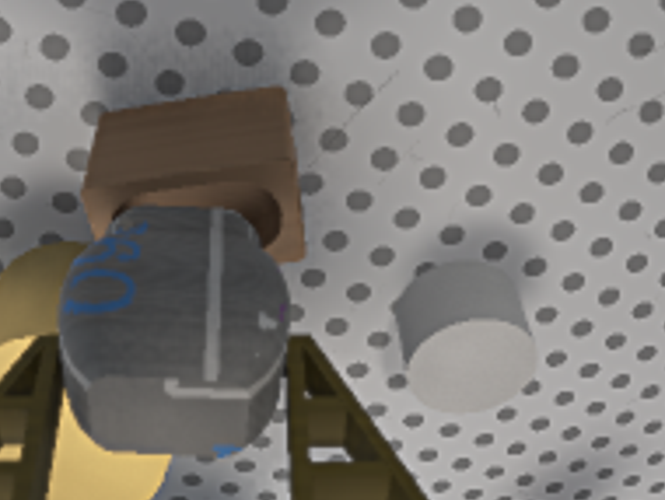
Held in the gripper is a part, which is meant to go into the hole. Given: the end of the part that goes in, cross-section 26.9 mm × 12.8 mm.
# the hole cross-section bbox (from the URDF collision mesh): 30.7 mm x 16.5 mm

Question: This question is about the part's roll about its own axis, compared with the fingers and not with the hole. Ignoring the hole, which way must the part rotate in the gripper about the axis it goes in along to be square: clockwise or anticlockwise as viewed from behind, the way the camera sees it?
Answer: anticlockwise

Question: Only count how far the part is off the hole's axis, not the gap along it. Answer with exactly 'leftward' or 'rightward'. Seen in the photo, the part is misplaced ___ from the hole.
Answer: leftward

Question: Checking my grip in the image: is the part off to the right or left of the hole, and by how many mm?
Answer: Left, 2.2 mm

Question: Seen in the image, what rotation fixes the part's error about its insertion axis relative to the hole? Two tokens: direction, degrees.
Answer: anticlockwise 13

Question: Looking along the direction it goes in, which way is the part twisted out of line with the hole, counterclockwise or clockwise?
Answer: It's twisted 13° clockwise out of line.
